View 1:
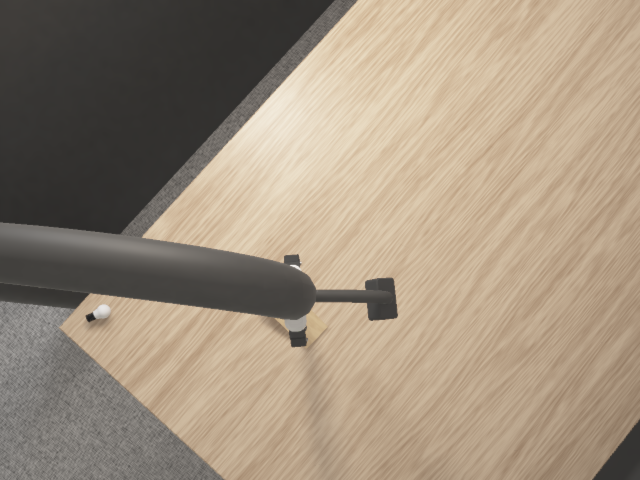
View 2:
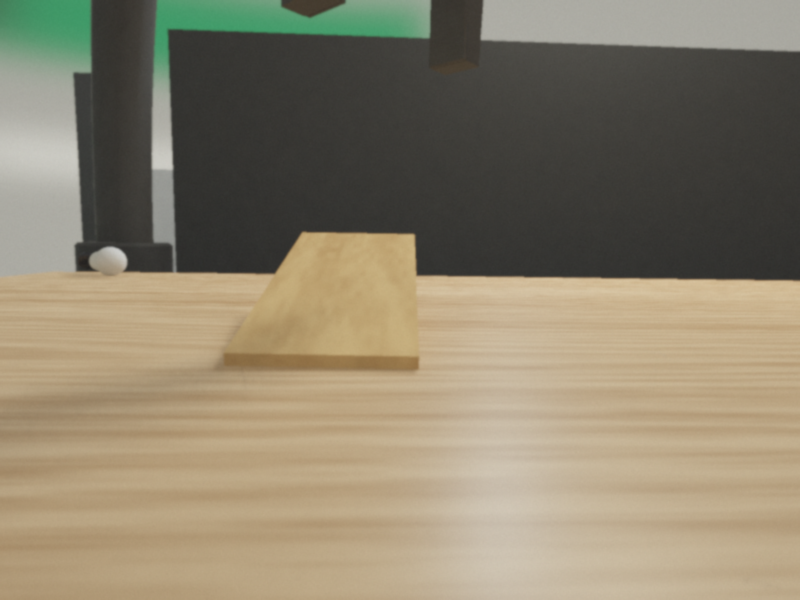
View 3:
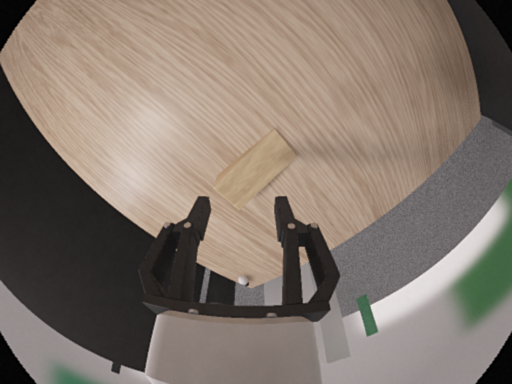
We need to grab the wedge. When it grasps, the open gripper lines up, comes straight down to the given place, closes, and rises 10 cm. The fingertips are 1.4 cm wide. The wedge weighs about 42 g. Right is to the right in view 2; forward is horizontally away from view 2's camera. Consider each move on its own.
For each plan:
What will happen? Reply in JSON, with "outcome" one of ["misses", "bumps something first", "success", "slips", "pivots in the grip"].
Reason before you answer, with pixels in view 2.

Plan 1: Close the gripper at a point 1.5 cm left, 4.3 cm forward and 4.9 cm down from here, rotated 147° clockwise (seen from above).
Open fingertips: [337, 208] and [369, 215]
Their height above the table: 3.9 cm
Way in: clear.
Between the pads: nothing. They close 0.8 cm short of it.
Answer: {"outcome": "misses"}

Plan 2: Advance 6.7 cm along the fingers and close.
Open fingertips: [327, 267] and [440, 262]
Their height above the table: 2.1 cm
Way in: clear.
The fingers overlap it by 0.3 cm from their tips.
They meet a corner or a slope.
That's too steep for friction to hold.
Answer: {"outcome": "slips"}

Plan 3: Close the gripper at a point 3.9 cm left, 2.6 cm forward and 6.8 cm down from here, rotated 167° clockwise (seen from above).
Open fingertips: [232, 265] and [327, 260]
Their height above the table: 2.0 cm
Way in: clear.
The fingers overlap it by 1.1 cm from their tips.
They meet a corner or a slope.
That's too steep for friction to hold.
Answer: {"outcome": "slips"}
